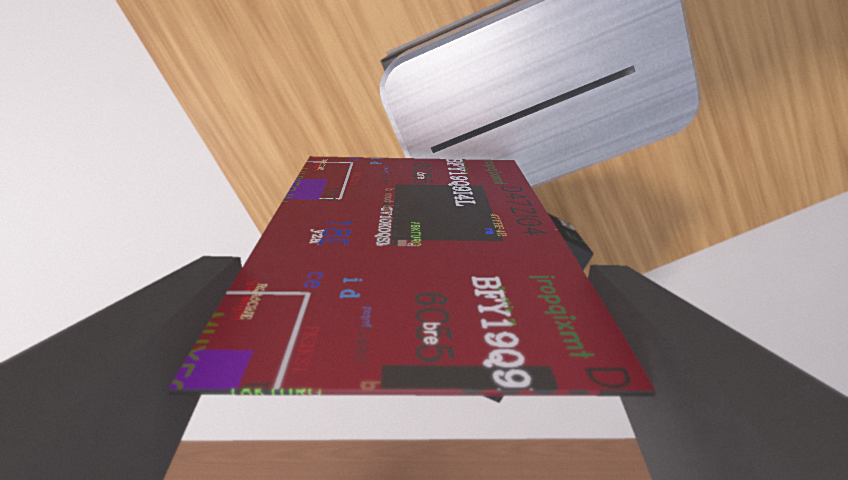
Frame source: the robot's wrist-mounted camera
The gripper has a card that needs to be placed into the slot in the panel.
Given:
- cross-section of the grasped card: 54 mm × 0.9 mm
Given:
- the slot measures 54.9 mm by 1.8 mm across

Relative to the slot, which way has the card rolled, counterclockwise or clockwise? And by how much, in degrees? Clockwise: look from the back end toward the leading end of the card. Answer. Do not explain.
Clockwise, 24.0°
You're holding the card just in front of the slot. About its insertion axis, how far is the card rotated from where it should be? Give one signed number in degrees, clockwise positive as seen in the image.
+24.0°
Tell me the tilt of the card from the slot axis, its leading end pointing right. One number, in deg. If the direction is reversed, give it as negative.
-2.3
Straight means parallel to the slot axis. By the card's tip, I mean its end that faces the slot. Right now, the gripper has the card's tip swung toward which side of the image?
Left
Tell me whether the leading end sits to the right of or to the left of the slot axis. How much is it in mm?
Left, 30.3 mm
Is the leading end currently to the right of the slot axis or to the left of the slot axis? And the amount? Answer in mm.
Left, 30.3 mm
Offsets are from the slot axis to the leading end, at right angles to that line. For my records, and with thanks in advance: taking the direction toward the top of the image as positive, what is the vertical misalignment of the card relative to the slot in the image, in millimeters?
-12.2 mm
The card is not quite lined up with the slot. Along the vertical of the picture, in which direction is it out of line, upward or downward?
Downward
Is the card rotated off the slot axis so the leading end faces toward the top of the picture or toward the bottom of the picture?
Up
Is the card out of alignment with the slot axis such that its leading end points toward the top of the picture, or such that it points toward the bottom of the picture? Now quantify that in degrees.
Up, 3.1°
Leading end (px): (412, 159)
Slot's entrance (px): (529, 110)
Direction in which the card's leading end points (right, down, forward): [-0.03, -0.44, 0.90]
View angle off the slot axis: 13.9°
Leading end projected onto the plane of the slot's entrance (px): (413, 156)
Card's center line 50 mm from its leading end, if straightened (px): (402, 231)
